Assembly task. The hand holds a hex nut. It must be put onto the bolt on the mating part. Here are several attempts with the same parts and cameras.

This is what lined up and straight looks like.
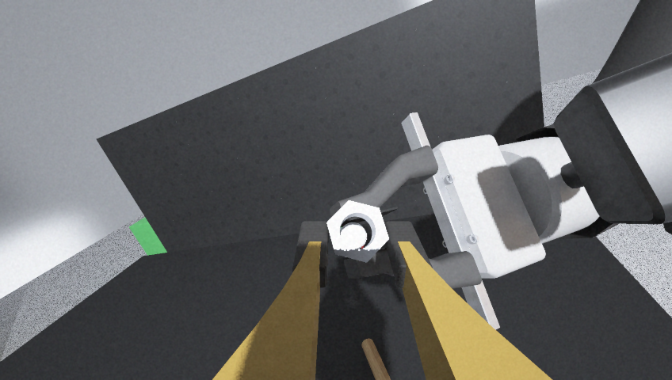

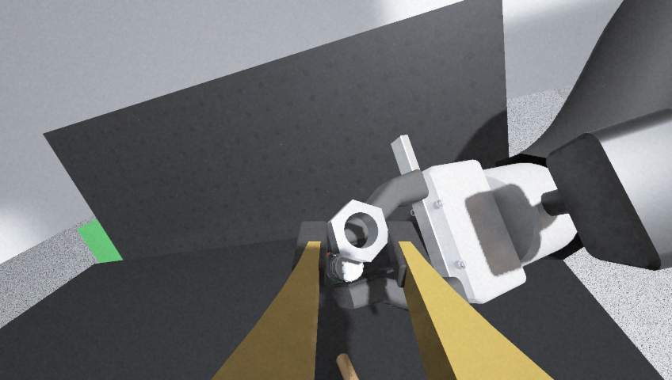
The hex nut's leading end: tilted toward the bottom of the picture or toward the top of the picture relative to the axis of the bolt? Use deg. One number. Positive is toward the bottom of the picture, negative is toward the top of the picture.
+1
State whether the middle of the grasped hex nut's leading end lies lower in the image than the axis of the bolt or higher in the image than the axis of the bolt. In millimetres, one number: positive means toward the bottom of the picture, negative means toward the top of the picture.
-12.6

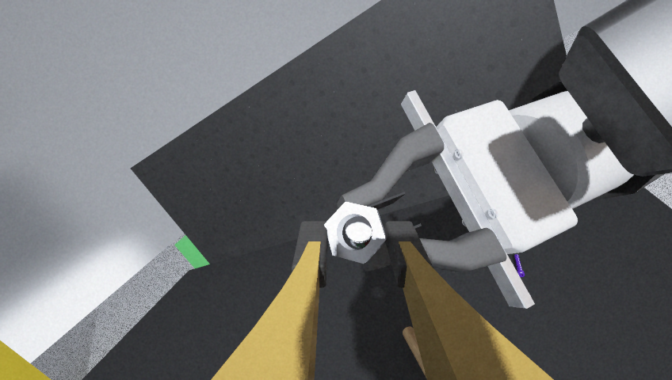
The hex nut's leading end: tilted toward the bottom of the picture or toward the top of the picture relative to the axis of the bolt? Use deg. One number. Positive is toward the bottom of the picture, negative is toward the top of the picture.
-1
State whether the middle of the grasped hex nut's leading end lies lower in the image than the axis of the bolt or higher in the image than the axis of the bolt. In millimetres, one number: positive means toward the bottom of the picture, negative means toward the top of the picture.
+2.3

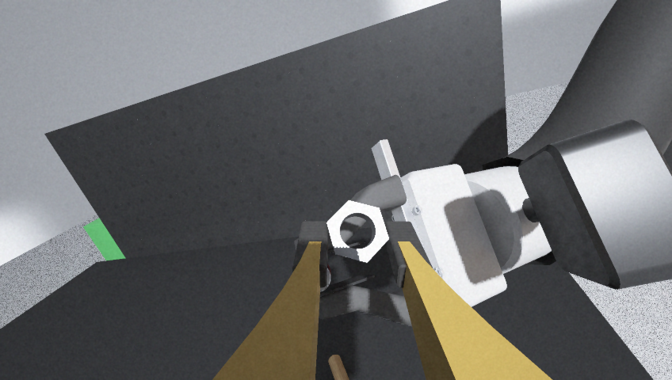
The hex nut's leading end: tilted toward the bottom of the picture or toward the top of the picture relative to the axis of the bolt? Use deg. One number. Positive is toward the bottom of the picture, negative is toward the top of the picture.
0
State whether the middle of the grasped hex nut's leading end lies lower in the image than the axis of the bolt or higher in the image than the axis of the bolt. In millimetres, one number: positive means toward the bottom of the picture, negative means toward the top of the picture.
-17.1

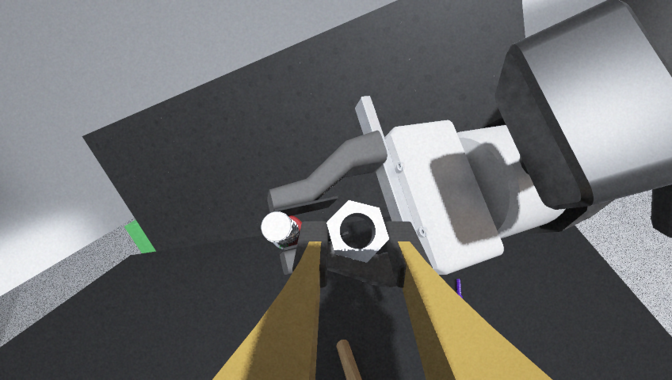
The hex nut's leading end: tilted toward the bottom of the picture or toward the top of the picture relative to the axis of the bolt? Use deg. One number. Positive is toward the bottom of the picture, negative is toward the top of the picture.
0
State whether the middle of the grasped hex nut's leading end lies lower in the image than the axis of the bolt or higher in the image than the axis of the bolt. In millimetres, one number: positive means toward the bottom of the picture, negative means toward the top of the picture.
+2.6

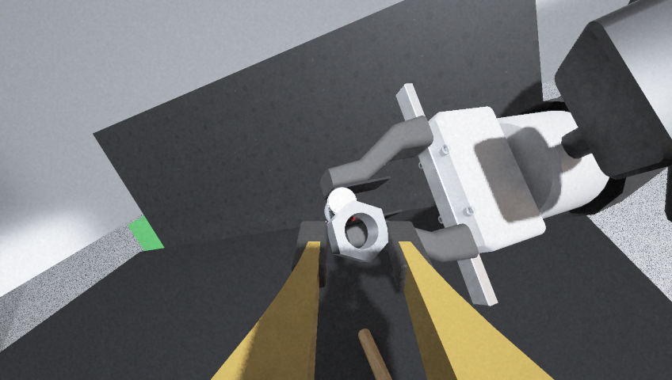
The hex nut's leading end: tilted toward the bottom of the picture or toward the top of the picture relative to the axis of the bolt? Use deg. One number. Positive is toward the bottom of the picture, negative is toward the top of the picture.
0
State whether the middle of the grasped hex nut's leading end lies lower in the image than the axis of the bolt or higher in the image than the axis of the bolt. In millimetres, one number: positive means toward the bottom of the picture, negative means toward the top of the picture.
+13.3

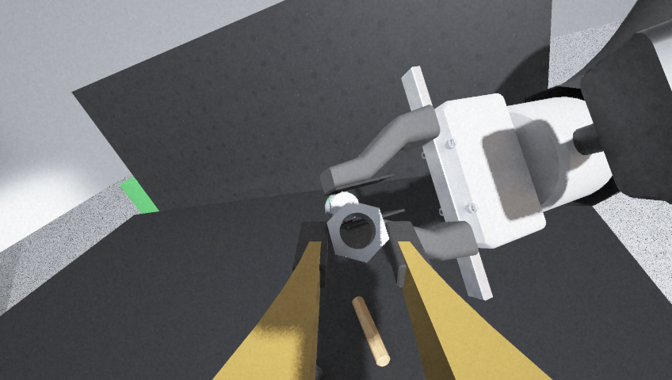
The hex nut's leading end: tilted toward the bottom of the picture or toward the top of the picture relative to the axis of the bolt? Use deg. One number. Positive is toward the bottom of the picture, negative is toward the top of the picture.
+8
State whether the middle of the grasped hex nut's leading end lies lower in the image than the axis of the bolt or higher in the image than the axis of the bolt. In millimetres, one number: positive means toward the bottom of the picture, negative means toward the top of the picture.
+10.1

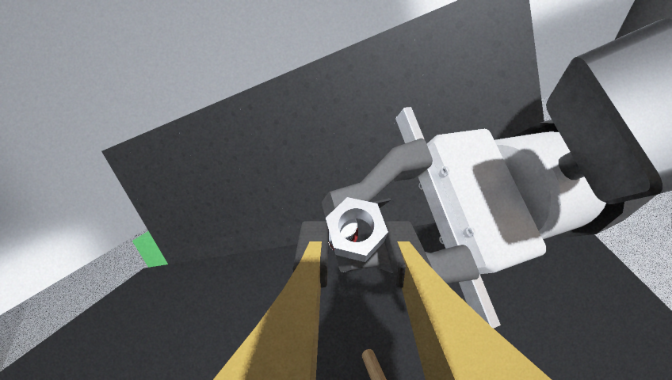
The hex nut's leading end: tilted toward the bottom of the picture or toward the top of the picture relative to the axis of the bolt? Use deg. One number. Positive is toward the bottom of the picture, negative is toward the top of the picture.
+11
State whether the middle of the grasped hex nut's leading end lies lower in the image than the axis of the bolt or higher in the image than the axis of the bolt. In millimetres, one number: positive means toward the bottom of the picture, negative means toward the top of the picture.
+5.4
